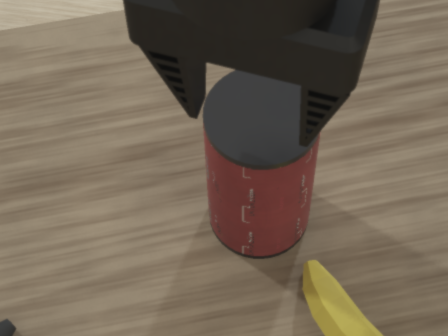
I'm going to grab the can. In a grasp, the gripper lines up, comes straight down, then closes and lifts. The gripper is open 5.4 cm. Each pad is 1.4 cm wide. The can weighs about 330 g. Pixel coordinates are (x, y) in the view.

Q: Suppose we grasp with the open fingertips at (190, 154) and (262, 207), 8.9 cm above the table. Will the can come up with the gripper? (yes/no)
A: no
